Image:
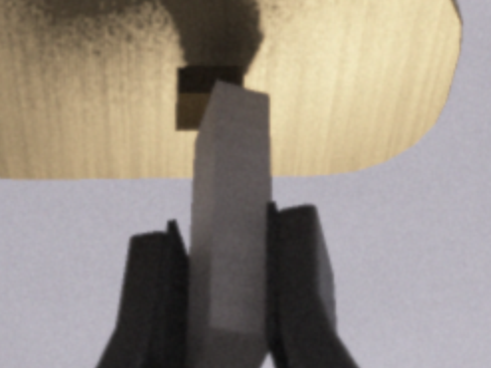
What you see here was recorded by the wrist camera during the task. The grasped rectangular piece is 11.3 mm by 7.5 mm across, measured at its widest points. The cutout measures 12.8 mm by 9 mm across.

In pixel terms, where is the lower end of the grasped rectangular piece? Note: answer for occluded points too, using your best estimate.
[231, 115]
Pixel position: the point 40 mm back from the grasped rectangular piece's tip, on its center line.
[228, 340]
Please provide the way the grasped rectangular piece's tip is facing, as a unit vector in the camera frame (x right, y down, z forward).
[-0.02, -0.70, 0.71]
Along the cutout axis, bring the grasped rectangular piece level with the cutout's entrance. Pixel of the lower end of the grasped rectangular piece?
[228, 84]
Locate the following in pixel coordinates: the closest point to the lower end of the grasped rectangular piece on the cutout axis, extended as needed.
[211, 131]
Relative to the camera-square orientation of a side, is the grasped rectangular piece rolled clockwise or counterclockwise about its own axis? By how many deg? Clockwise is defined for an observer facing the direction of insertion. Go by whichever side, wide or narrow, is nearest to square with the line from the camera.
Clockwise, 16°
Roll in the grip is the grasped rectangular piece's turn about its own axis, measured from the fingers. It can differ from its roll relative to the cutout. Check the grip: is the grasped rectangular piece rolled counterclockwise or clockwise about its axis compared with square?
Clockwise
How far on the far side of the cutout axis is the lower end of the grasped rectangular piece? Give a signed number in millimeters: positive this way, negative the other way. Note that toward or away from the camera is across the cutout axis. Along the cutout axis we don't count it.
-2.8
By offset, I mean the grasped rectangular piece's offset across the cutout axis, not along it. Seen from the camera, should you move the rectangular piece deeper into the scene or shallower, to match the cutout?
Deeper
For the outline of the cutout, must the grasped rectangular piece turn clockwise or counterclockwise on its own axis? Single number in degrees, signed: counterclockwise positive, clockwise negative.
+14
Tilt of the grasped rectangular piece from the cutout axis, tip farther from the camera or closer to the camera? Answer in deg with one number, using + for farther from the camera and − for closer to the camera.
+8
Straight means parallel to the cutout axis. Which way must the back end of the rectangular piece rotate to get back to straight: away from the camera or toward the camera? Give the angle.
Away from the camera, 8°
